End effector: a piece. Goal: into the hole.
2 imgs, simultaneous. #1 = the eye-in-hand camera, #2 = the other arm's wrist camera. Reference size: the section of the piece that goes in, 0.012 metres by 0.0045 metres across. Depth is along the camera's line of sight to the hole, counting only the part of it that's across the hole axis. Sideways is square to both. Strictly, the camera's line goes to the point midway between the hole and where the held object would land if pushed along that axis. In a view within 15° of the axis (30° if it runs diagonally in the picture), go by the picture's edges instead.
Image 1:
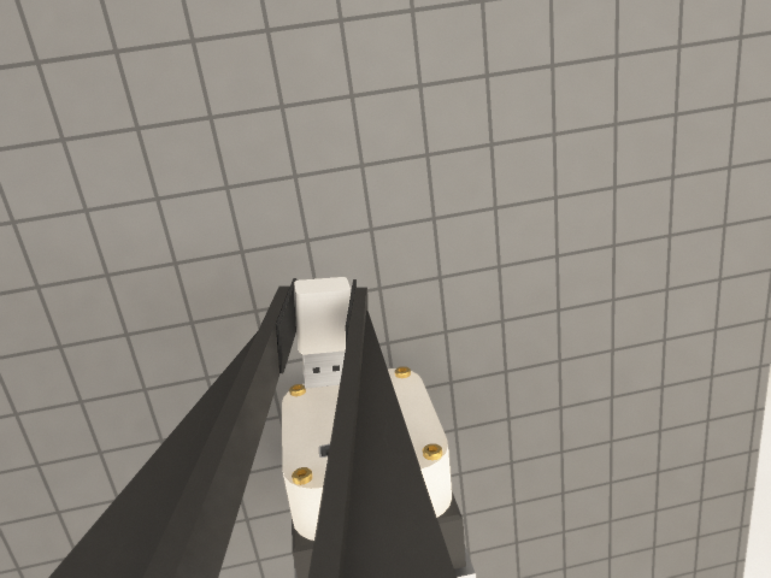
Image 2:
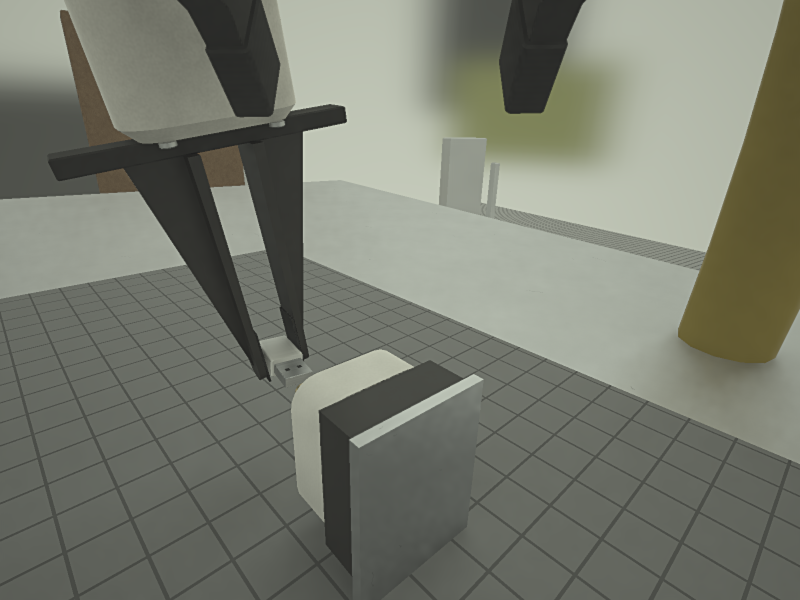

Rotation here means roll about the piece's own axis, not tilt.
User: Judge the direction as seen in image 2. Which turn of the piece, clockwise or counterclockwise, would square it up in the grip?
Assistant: counterclockwise
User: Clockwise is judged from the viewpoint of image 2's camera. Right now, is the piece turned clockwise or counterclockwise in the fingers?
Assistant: clockwise
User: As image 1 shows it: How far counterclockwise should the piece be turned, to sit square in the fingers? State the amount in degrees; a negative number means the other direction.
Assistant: -13
